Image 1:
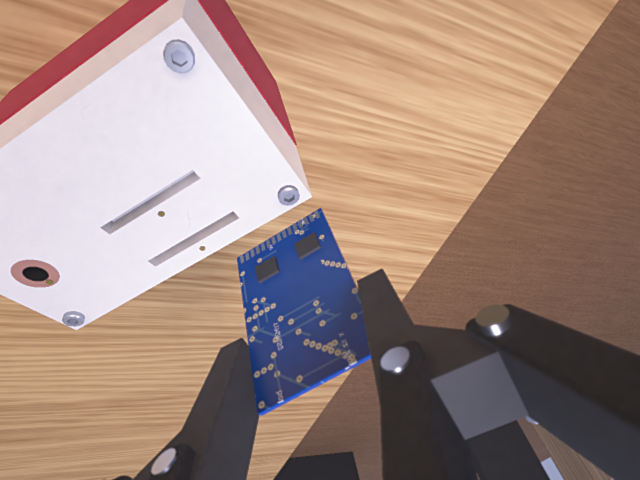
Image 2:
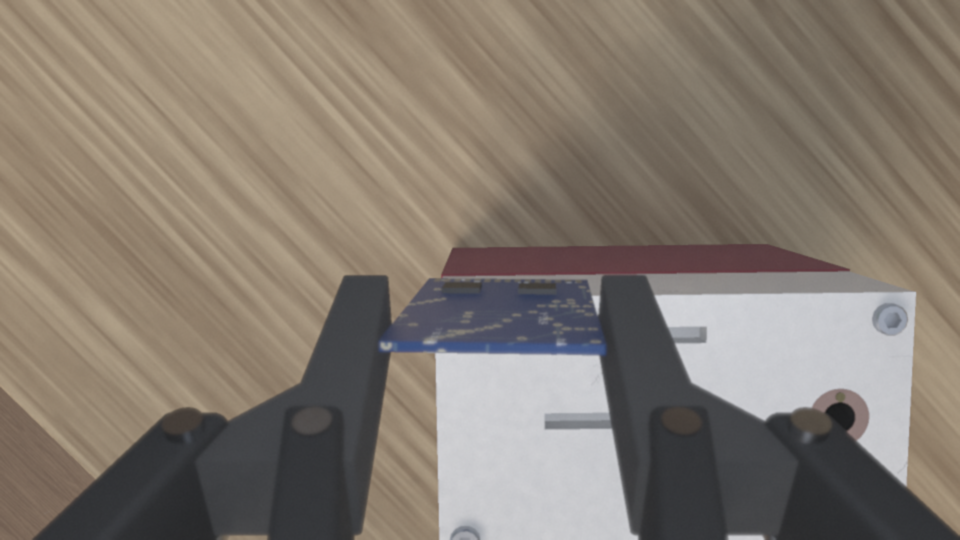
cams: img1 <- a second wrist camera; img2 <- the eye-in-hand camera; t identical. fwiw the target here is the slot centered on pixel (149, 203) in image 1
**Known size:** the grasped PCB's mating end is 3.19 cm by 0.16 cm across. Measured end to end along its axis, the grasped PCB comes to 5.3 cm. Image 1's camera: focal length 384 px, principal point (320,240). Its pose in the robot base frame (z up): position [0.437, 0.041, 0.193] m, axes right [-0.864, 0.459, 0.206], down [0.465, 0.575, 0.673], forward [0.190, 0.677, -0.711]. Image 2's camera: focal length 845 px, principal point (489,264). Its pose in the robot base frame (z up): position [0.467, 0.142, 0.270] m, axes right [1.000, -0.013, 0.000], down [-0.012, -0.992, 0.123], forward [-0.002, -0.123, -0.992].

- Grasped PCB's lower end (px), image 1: (279,234)
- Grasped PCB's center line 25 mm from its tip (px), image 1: (294,290)
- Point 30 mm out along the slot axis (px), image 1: (135,282)
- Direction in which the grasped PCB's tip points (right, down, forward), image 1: [-0.25, -0.62, 0.74]
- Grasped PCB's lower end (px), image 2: (507,282)
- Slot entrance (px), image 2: (624,420)
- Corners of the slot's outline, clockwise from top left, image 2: (544,413), (705,411), (705,427), (544,429)
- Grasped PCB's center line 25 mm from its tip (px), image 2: (501,307)
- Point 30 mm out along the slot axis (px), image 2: (651,472)
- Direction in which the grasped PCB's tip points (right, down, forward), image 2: [0.07, -0.15, 0.99]
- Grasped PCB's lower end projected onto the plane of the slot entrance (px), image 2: (507,279)
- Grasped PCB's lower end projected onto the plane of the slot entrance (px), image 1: (277,226)

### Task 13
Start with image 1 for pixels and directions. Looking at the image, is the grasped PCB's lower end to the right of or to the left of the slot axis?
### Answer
Right

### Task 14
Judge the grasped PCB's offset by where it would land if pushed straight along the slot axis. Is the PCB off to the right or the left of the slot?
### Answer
It's off to the right.

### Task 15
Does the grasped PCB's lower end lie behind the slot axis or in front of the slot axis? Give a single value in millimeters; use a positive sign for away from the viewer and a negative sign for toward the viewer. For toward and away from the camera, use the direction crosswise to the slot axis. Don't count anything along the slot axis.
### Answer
9

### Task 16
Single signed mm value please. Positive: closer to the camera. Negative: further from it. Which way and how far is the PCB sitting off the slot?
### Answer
-9

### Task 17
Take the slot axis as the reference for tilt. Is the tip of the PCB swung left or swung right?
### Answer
It's swung left.

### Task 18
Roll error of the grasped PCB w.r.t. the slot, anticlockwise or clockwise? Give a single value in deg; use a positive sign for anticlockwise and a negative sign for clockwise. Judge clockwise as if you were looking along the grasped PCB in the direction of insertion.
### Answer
-1

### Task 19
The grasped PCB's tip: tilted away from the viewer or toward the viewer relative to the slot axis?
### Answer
Away

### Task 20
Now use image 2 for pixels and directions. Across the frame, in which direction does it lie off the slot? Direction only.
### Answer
left

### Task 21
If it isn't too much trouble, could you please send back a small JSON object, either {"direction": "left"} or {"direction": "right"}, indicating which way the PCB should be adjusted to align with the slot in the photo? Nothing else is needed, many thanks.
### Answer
{"direction": "right"}
